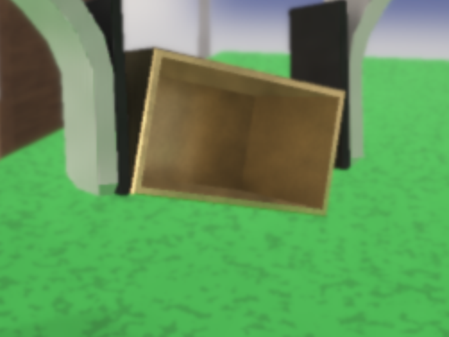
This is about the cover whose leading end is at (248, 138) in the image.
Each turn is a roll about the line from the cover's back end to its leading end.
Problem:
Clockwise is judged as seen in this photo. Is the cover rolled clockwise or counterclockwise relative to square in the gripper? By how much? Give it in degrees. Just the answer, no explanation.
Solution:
12 degrees clockwise
